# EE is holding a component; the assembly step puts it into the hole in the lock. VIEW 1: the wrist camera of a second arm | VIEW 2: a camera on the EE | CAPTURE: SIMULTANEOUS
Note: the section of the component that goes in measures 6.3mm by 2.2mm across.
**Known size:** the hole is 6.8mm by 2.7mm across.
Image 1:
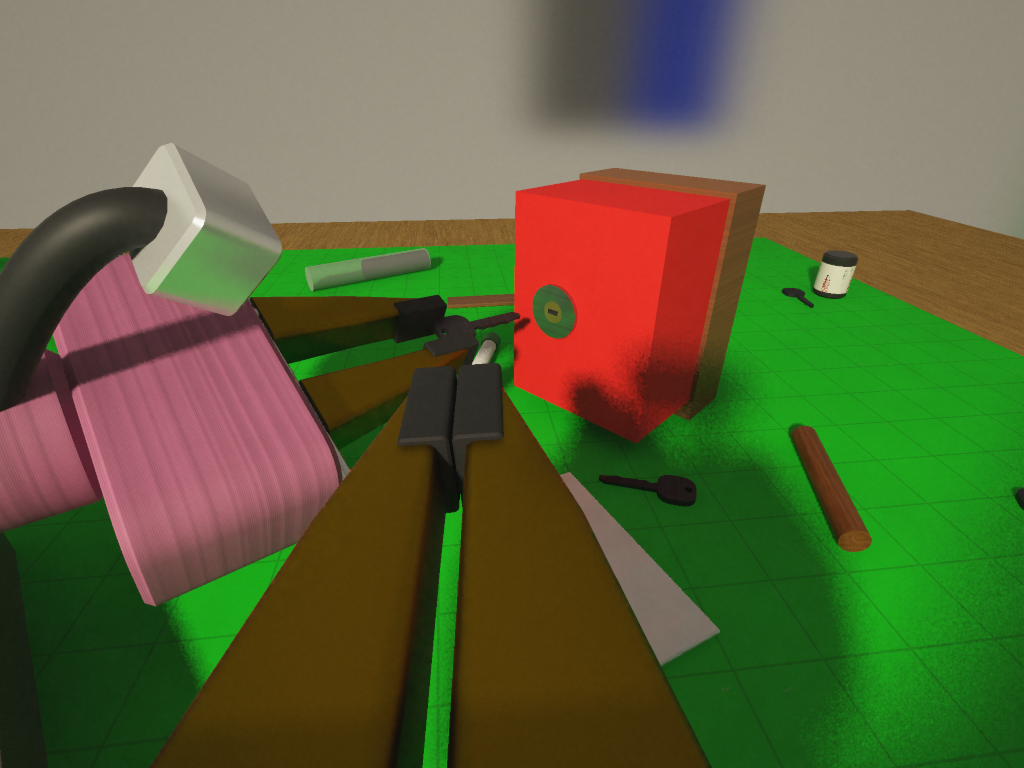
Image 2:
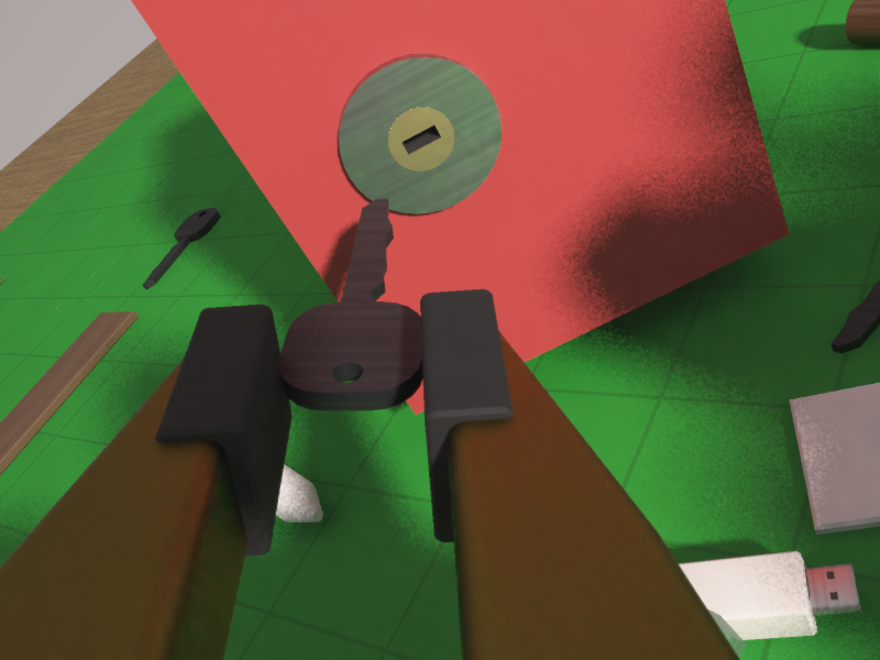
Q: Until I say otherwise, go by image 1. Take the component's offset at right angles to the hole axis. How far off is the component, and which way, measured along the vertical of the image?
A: 5 mm toward the top
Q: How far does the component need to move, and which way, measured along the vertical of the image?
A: 5 mm toward the bottom
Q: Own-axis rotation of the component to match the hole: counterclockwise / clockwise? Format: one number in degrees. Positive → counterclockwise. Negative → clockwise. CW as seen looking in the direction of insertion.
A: 22.8
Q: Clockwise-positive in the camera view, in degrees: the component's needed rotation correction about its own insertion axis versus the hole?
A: -22.8°
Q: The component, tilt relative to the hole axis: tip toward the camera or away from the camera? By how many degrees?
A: Toward, 10.3°
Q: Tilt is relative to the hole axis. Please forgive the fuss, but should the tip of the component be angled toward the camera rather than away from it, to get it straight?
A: No
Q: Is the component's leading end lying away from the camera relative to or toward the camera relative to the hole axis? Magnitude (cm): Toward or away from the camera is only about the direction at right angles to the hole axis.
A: Away, 0.8 cm
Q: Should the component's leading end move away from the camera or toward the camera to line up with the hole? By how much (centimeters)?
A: Toward, 0.8 cm
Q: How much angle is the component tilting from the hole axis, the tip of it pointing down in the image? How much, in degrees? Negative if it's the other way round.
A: 7.4
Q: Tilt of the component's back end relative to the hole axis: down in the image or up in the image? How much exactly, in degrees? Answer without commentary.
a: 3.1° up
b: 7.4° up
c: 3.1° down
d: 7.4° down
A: b
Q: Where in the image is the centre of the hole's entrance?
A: [552, 312]
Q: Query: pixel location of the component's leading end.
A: [519, 315]
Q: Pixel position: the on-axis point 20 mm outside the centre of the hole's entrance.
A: [528, 322]
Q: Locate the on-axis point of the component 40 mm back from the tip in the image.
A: [453, 331]
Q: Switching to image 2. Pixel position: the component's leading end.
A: [383, 204]
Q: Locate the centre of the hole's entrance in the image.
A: [421, 139]
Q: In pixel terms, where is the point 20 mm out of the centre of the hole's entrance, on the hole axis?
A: [438, 185]
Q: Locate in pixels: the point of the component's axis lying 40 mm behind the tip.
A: [353, 358]
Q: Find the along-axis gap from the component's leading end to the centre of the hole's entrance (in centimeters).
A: 1.6 cm
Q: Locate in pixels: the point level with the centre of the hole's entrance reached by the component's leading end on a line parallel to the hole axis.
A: [374, 165]
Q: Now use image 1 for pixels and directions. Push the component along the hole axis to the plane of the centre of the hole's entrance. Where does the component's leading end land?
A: [539, 307]
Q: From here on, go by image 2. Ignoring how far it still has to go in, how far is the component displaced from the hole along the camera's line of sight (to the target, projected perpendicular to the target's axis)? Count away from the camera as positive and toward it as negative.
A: +2 mm
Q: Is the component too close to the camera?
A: No.
